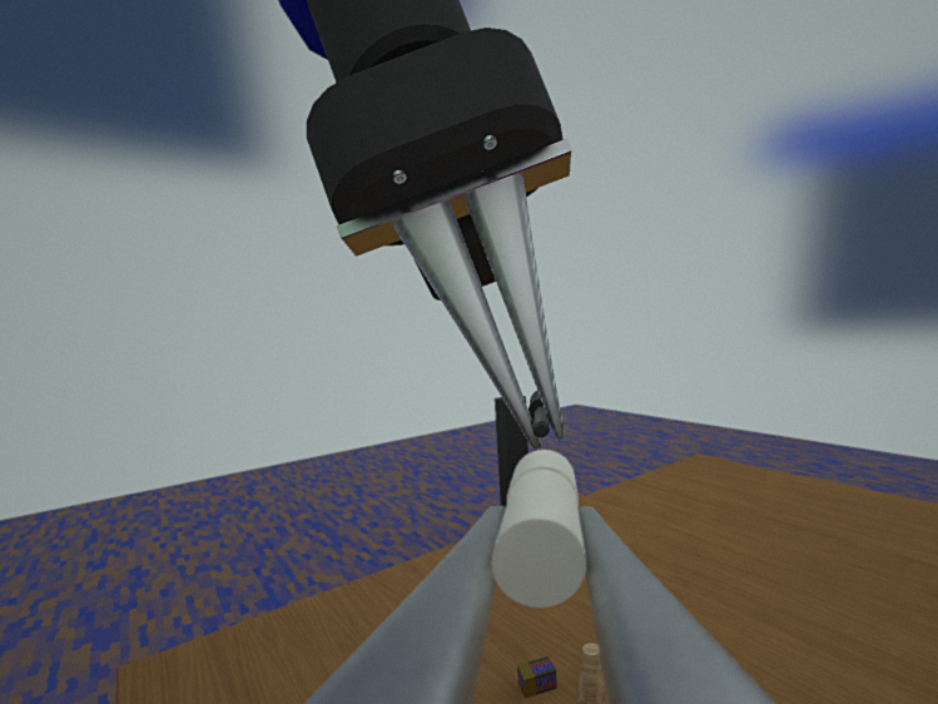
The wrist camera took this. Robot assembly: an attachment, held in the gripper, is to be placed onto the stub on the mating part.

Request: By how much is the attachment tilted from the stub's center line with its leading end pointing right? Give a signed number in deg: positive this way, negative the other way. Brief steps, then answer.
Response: Leading end at (544, 479)
30 mm back along its center line: (541, 522)
If it were straight, that would be at (544, 525)
The difference has a component of 2.8 px left
At about 5.64 px/mm, that's 2.8 / 5.64 = 0.5 mm
Its tail end leans asin(0.5 / 30) = 1° that way, so its leading end points right
Answer: 1

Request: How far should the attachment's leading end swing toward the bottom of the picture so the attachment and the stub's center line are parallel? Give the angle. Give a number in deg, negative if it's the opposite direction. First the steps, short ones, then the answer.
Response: Leading end at (544, 479)
30 mm back along its center line: (541, 522)
If it were straight, that would be at (544, 525)
The difference has a component of 3.1 px toward the top of the picture
At about 5.33 px/mm, that's 3.1 / 5.33 = 0.6 mm
Its tail end leans asin(0.6 / 30) = 1° that way, so its leading end points toward the bottom of the picture
Answer: -1

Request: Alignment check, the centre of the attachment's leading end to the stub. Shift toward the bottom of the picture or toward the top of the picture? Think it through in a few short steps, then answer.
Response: Leading end at (544, 479), stub at (541, 430)
Gap along the axis ≈ 48.9 mm
Pushed straight on, it lands at (544, 439)
Its miss has a component of 9.6 px toward the bottom of the picture
Scale that way ≈ 2.91 px/mm
Offset = 9.6 / 2.91 = 3.3 mm
Answer: up
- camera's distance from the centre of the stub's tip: 16.2 cm
